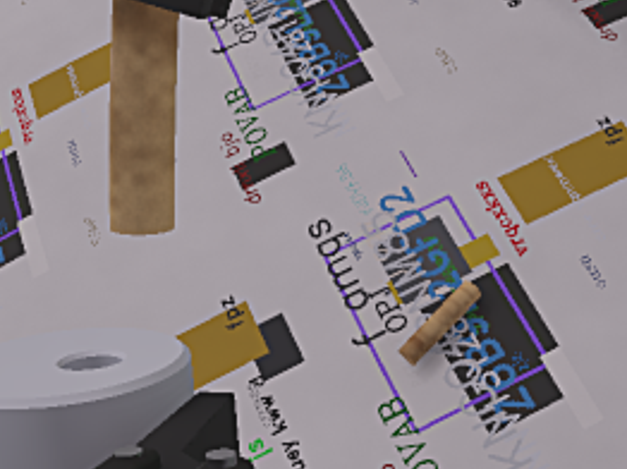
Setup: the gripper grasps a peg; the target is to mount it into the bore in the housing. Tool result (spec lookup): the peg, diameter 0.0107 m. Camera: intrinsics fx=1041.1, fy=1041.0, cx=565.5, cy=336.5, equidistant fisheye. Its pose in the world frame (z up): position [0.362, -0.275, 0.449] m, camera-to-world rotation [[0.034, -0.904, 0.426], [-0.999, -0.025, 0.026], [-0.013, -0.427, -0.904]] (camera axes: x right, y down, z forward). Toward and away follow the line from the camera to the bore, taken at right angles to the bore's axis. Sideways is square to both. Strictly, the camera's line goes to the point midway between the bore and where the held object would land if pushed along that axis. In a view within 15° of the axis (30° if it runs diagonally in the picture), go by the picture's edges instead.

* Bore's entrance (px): (91, 359)
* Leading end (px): (142, 228)
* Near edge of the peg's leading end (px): (143, 235)
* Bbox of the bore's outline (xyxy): [61, 351, 122, 368]
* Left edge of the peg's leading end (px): (109, 229)
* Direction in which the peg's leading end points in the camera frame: [-0.09, 0.95, 0.30]
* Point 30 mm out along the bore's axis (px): (76, 199)
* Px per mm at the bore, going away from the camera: 1.4

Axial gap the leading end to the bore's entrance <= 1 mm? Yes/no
No
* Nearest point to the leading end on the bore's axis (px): (77, 216)
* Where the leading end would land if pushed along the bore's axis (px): (157, 388)

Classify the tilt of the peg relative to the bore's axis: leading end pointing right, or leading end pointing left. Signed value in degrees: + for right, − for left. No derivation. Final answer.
-3.4

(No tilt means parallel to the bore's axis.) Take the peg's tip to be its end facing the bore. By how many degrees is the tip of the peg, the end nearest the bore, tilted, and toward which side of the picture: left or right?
3.4° to the left

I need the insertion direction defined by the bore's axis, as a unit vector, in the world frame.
[-0.76, -0.01, -0.65]

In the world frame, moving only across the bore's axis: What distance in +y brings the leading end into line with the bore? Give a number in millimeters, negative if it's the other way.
+21

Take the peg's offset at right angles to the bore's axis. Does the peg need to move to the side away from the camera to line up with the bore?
Yes

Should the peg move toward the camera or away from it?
away

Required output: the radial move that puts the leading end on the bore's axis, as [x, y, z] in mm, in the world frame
[10.0, 20.6, -12.2]

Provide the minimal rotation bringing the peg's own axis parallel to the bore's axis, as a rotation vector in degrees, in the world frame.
[-3, 2, 4]
